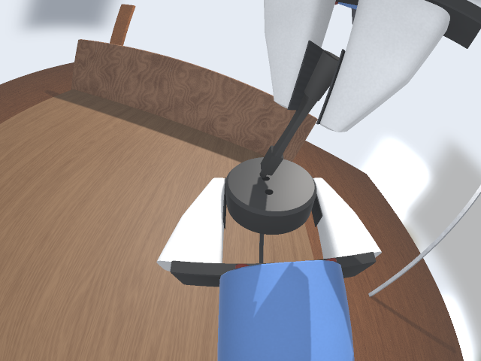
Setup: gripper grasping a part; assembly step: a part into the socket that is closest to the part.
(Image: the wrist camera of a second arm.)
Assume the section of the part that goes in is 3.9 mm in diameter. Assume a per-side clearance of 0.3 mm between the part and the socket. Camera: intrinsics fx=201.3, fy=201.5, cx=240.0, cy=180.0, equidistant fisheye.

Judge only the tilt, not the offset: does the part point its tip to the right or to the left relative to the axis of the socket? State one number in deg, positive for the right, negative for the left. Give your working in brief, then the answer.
Tip at (262, 175)
50 mm back along its center line: (305, 105)
If it were straight, that would be at (267, 85)
The difference has a component of 37.2 px to the right
At about 2.35 px/mm, that's 37.2 / 2.35 = 15.8 mm
Its tail end leans asin(15.8 / 50) = 18° that way, so its tip points to the left
Final answer: -18

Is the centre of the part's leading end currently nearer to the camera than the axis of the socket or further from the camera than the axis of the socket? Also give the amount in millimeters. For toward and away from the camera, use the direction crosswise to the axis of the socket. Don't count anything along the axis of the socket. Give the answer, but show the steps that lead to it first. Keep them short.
Tip at (262, 175), socket at (265, 178)
Gap along the axis ≈ 0.9 mm
Pushed straight in, it lands at (262, 176)
Its miss has a component of 1.8 px further from the camera
Scale that way ≈ 1.05 px/mm
Offset = 1.8 / 1.05 = 1.7 mm
Final answer: further, 1.7 mm

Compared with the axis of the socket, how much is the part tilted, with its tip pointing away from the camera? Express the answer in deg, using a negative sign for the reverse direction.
17
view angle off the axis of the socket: 53°
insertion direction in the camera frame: [0.01, 0.79, 0.61]
